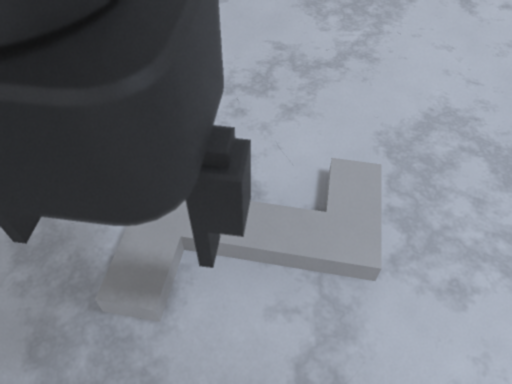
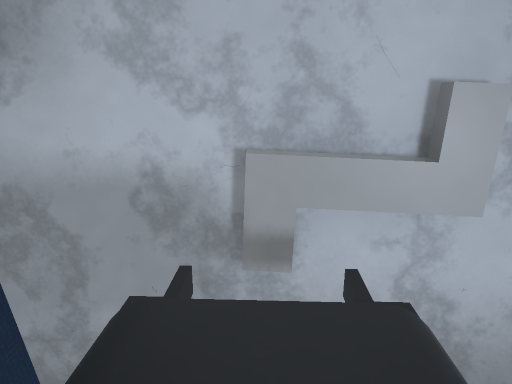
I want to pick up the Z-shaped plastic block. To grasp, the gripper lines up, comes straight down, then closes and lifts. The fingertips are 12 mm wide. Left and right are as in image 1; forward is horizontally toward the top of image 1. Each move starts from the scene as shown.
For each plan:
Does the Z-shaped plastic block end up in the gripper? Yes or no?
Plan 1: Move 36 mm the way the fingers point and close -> Yes
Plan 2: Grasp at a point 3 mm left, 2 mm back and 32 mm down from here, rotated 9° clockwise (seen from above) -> Yes
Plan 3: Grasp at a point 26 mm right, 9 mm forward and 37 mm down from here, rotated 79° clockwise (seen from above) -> No
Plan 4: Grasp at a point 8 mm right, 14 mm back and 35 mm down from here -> Yes
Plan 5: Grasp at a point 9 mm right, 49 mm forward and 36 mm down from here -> No
